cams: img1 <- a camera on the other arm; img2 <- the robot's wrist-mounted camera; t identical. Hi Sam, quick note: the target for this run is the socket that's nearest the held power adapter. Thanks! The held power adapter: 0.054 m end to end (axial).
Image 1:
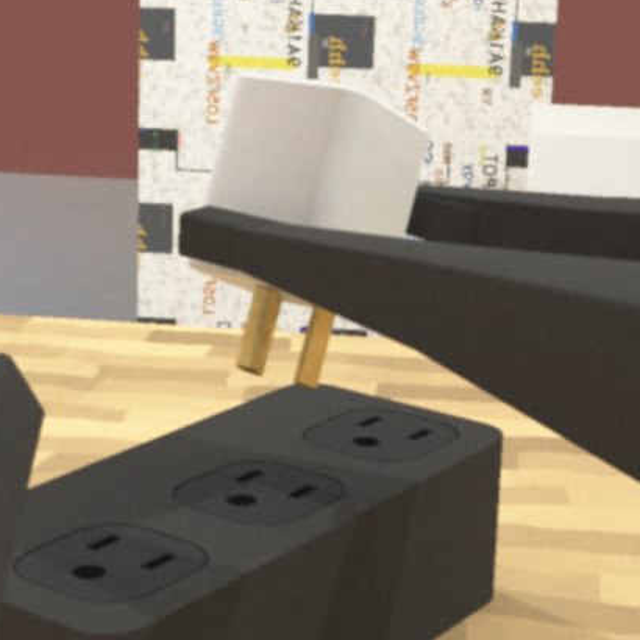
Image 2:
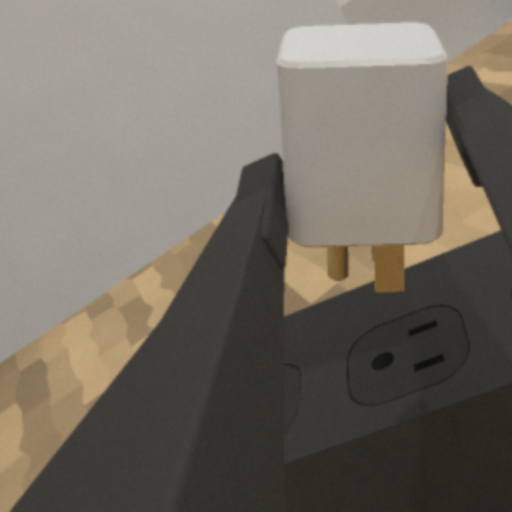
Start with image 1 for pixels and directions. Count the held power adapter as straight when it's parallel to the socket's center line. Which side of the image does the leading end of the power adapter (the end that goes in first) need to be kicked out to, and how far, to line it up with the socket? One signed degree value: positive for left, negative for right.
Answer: -13.4°

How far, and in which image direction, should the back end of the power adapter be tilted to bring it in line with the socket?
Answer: 13.4° to the left

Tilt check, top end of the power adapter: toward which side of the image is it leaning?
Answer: Right

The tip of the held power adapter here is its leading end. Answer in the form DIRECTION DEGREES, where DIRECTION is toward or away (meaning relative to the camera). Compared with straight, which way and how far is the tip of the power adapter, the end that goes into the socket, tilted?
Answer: toward 19.7

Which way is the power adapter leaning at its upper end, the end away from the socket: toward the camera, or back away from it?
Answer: Back away from it

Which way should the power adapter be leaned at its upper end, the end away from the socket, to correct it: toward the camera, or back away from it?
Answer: Toward the camera
